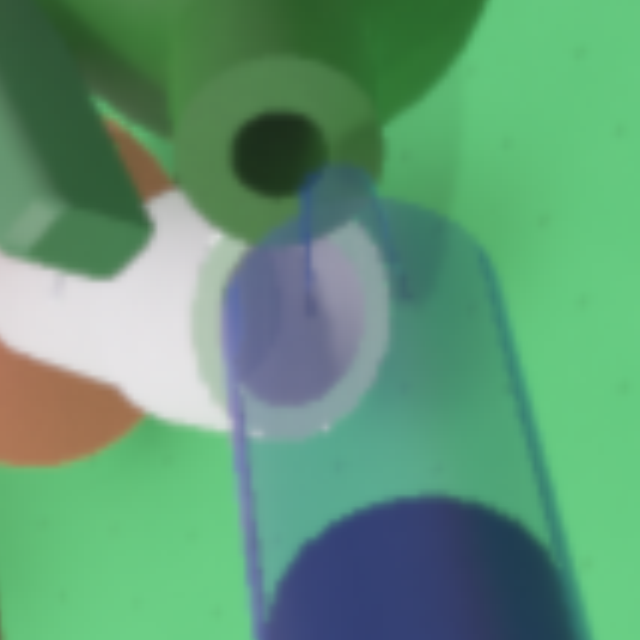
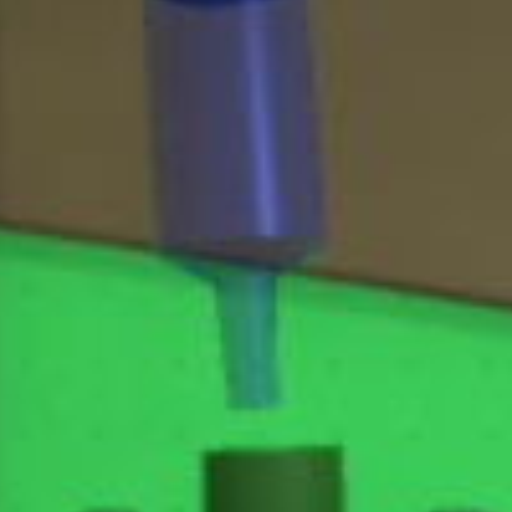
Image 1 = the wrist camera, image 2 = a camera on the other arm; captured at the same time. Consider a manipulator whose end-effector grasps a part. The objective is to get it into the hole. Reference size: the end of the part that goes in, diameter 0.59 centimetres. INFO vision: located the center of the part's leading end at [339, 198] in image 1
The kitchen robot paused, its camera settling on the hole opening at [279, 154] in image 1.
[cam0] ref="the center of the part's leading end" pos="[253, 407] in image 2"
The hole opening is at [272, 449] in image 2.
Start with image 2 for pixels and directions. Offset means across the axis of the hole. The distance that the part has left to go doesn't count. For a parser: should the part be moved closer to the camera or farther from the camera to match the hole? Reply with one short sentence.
It should be moved closer to the camera.
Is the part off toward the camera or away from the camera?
away from the camera
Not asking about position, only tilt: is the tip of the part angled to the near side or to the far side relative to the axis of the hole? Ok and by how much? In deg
Near side, 1 degree
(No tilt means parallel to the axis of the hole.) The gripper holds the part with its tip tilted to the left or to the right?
The tip is tilted to the right.
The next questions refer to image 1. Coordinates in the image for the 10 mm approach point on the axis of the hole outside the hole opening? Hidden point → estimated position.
[285, 239]
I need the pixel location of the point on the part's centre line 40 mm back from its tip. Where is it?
[410, 587]
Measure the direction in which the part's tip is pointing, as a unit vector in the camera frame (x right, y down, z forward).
[-0.06, -0.65, 0.76]
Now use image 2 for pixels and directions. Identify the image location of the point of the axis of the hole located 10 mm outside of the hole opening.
[268, 341]
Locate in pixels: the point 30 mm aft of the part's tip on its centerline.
[231, 101]
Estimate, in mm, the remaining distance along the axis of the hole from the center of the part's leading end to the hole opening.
4.1 mm
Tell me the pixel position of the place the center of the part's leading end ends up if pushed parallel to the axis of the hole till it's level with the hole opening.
[255, 450]
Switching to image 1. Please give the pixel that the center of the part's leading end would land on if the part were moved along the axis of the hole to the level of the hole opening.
[335, 164]
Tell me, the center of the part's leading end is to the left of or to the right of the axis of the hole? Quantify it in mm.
Right, 3.4 mm
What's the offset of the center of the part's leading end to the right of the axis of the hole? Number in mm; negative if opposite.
+3.4
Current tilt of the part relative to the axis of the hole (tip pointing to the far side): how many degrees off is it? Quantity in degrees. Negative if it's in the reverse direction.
+1
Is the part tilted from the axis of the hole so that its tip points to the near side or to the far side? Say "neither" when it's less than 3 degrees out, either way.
neither
